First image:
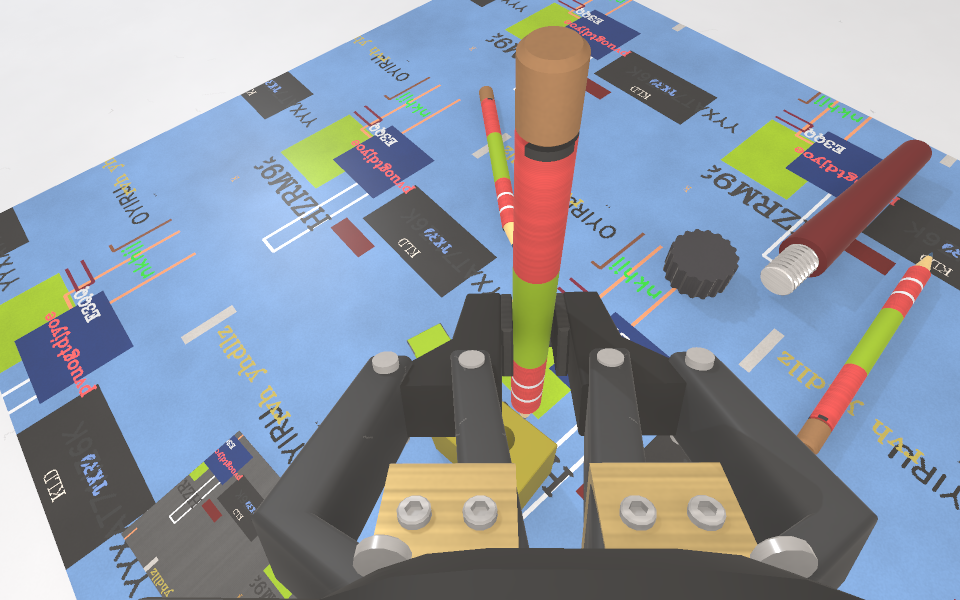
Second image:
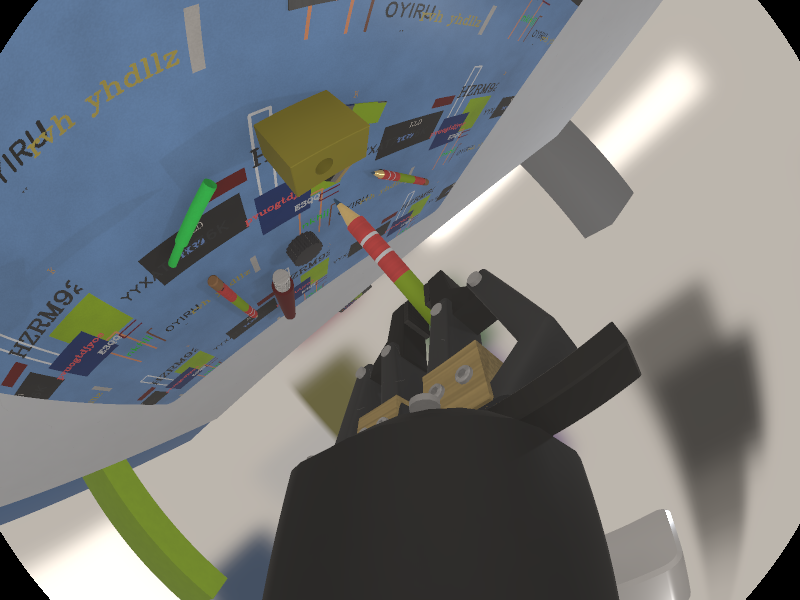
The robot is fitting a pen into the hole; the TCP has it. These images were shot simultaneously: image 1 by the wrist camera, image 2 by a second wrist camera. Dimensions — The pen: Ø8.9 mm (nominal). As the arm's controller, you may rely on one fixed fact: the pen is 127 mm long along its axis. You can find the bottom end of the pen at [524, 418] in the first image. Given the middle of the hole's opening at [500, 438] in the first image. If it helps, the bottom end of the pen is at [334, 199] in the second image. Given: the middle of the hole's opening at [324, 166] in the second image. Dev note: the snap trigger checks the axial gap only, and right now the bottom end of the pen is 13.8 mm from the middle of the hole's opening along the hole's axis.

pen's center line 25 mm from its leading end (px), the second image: [369, 238]
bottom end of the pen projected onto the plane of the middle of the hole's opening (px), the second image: [317, 180]
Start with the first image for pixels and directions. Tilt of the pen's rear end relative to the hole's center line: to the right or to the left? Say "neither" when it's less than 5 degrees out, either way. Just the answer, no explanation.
neither
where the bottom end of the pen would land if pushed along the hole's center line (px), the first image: [523, 432]
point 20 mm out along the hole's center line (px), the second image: [350, 194]
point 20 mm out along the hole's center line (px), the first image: [499, 418]
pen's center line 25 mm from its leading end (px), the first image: [526, 387]
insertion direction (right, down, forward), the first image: [0.05, 0.53, 0.84]
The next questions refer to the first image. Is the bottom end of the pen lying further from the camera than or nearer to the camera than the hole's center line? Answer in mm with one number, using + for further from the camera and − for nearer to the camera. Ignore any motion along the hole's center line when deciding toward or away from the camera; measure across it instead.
2.6
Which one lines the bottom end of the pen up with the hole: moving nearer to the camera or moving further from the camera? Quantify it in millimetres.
2.6 mm nearer
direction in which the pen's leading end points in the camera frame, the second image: [-0.65, -0.76, 0.08]
